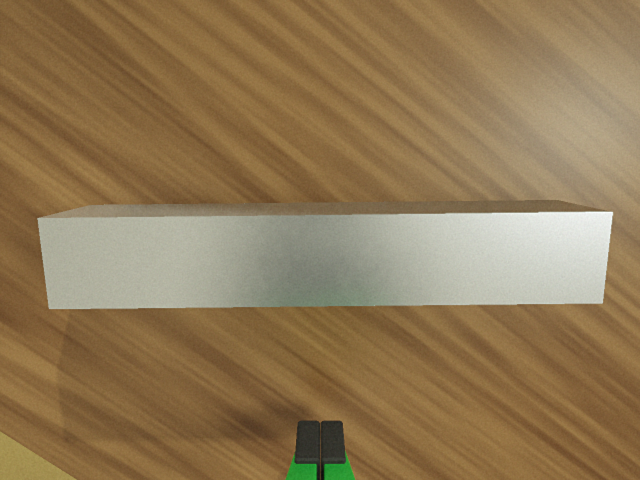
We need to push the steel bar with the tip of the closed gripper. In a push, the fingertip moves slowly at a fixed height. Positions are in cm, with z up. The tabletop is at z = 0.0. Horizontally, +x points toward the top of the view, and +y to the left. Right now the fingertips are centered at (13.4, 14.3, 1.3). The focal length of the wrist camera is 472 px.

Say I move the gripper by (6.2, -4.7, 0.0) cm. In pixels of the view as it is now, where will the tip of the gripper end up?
(494, 223)

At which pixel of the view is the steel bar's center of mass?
(324, 249)

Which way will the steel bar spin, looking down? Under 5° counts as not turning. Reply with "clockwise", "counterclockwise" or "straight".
counterclockwise

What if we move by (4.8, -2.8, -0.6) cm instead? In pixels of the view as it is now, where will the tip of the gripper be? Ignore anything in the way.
(417, 270)

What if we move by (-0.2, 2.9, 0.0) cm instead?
(220, 439)

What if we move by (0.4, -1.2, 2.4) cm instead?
(368, 478)
